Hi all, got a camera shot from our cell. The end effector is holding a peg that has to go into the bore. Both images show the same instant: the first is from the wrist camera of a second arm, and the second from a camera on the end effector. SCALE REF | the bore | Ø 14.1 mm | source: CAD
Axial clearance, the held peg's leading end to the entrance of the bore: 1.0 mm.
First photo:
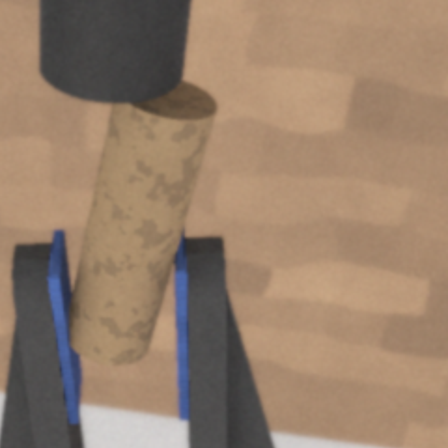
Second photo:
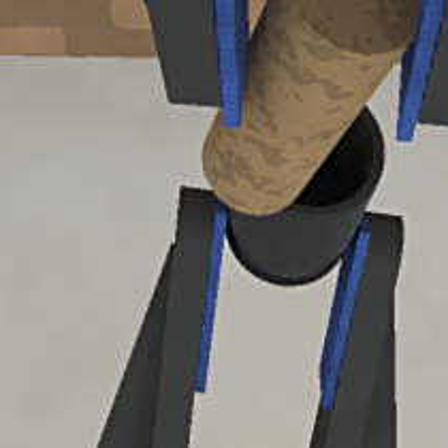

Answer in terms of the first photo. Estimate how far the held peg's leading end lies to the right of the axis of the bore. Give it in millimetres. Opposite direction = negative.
7
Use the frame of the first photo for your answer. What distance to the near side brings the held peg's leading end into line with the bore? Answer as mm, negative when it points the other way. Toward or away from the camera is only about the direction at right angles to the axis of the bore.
-3
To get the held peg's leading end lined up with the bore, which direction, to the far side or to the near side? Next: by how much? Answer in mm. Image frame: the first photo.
3 mm to the far side
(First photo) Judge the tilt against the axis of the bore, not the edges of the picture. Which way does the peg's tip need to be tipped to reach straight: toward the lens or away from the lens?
Toward the lens, by 3°.
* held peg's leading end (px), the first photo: [166, 96]
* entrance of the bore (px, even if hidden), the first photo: [111, 71]
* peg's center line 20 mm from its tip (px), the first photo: [130, 242]
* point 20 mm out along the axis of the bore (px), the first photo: [102, 217]
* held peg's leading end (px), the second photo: [254, 162]
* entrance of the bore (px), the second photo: [313, 146]
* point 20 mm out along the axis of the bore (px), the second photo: [347, 43]
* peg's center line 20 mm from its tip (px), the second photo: [305, 75]
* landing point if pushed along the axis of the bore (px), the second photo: [253, 166]
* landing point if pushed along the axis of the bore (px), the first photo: [167, 88]
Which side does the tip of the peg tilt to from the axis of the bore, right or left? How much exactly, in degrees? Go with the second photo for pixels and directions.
8° left
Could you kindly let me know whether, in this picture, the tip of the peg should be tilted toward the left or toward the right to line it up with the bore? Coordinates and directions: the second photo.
The tip should be tilted toward the right.
